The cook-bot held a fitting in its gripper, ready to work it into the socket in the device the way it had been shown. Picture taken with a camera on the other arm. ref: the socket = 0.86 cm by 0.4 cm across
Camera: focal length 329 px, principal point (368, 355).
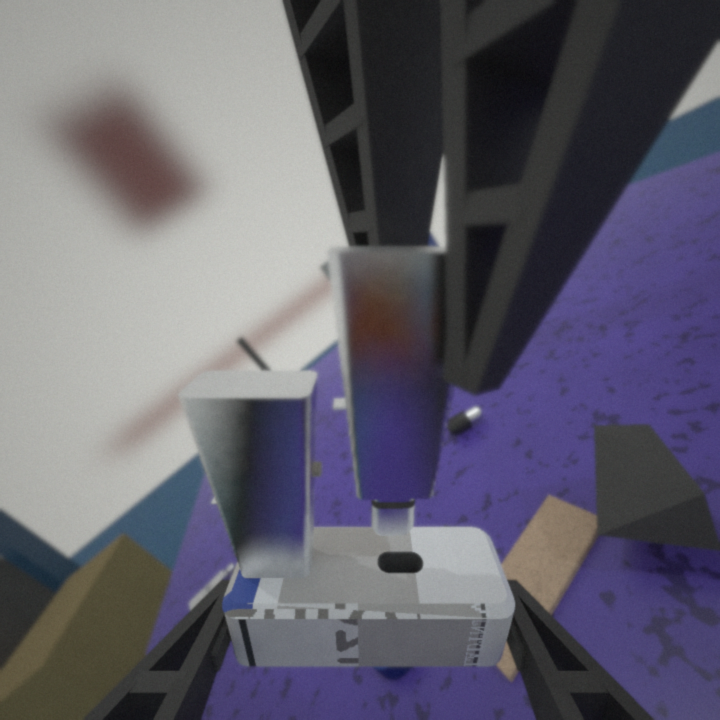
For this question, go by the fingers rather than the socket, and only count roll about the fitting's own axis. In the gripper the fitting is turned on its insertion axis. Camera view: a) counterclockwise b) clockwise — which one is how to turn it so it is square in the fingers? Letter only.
a
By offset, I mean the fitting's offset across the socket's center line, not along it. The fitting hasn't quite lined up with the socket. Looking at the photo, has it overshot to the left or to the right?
It has overshot to the left.
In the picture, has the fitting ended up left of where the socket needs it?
Yes
